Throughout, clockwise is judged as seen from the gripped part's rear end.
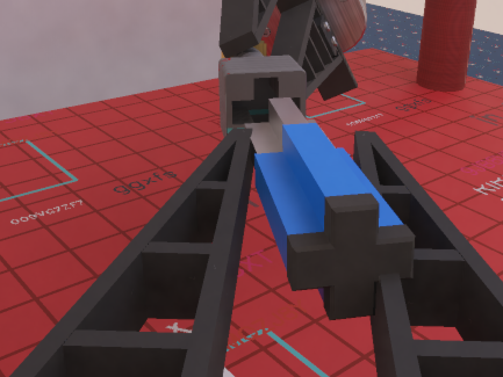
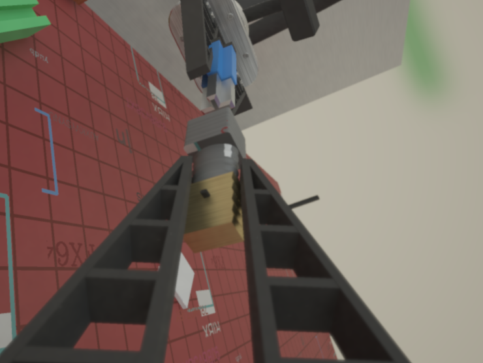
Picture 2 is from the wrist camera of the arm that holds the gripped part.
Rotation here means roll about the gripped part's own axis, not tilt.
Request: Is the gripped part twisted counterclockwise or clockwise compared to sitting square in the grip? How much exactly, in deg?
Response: counterclockwise, 26 deg
